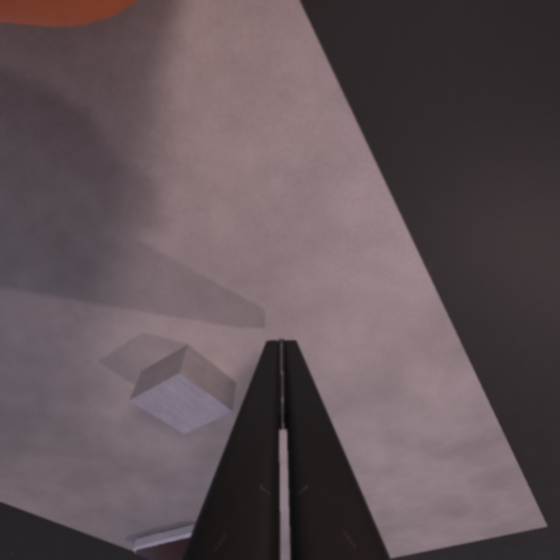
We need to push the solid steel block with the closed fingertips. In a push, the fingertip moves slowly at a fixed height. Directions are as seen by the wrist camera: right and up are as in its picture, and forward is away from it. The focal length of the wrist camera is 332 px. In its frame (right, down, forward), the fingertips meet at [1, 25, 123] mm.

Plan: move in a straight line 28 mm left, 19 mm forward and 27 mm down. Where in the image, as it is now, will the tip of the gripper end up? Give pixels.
[216, 401]

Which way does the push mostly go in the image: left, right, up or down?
left

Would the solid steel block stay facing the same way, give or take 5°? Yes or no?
No

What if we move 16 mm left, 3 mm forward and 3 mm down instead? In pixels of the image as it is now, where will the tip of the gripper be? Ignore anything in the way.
[239, 354]
